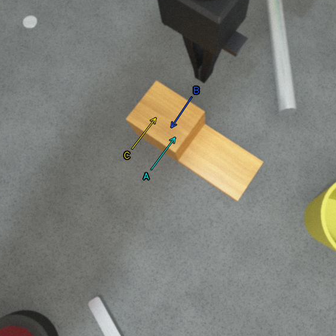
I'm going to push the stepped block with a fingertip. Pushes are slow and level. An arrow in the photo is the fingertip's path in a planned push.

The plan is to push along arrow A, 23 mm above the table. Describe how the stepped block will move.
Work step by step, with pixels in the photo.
The push goes from [151, 169] to [174, 137].
In the photo, it goes mostly up.
The center of mass is at [180, 132].
The push's line passes through the center of mass.
Pushing up, through the center of mass, slides it with almost no turn.
Answer: It slides along with almost no turn.
